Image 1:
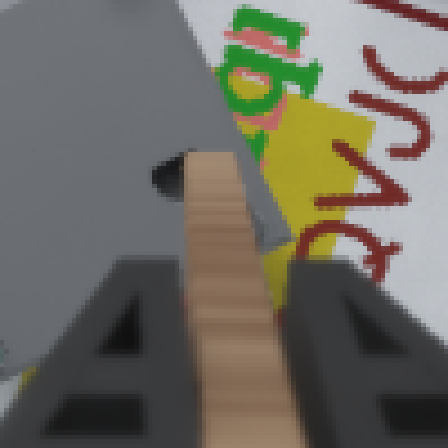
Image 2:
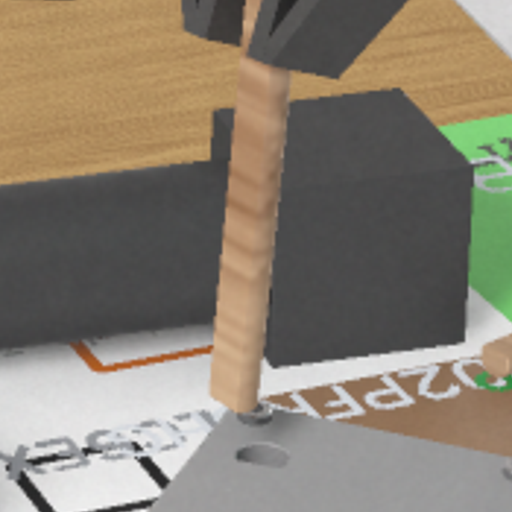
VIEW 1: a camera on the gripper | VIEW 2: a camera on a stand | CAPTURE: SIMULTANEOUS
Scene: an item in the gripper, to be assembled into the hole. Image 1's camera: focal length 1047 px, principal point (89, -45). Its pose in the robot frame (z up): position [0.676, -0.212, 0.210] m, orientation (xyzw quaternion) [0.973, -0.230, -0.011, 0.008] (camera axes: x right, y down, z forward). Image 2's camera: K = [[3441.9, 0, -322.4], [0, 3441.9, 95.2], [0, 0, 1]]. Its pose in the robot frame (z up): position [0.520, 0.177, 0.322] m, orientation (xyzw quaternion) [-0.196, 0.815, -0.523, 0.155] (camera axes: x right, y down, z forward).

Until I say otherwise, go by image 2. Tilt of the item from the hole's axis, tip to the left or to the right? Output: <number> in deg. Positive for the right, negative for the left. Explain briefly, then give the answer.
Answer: Tip at (232, 401)
50 mm back along its center line: (262, 96)
If it were straight, that would be at (239, 91)
The difference has a component of 23.5 px to the right
At about 7.18 px/mm, that's 23.5 / 7.18 = 3.3 mm
Its back end leans asin(3.3 / 50) = 4° that way, so its tip points to the left
Answer: -4
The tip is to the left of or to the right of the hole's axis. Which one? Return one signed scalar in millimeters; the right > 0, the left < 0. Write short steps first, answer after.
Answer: Tip at (232, 401), hole at (262, 456)
Gap along the axis ≈ 8.6 mm
Pushed straight in, it lands at (231, 453)
Its miss has a component of 31.0 px to the left
Scale that way ≈ 6.85 px/mm
Offset = 31.0 / 6.85 = 4.5 mm
Answer: -4.5
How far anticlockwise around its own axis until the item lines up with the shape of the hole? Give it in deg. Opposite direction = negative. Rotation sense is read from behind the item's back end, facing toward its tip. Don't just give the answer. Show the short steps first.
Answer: Across its tip, its midline runs from (215, 391) to (250, 412)
Matched to the hole, that would run from (209, 395) to (256, 408)
So it's rolled about 27° clockwise
Answer: 27
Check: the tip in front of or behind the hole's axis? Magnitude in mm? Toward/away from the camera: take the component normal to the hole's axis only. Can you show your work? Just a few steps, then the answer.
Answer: Image 2: tip at (232, 401), hole at (262, 456)
Image 1: tip at (210, 167), hole at (179, 174)
Let g be the gap along the axis, d the offset away from image 2's camera, and s the offset to the right in image 2
s ≈ -4.5 mm
In image 2 it looks 7.8 mm out along the axis: 0.87 g + 0.5 d = 7.8
In image 1 it looks 0.3 mm out along the axis: 0.23 g + 0.84 d + 0.48 s = 0.3
Solving: g = 8.6 mm, d = 0.6 mm
Answer: Behind, 0.6 mm
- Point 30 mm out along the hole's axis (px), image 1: (197, 235)
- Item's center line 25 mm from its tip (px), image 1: (218, 226)
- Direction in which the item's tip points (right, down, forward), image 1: [0.08, -0.05, 1.00]
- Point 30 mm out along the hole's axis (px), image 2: (267, 275)
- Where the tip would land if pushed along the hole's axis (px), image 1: (204, 154)
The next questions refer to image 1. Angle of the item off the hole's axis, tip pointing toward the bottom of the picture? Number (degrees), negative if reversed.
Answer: -2
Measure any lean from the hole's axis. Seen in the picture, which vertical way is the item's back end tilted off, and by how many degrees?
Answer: Down, 2°
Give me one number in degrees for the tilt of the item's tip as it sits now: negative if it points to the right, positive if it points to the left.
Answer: -4°
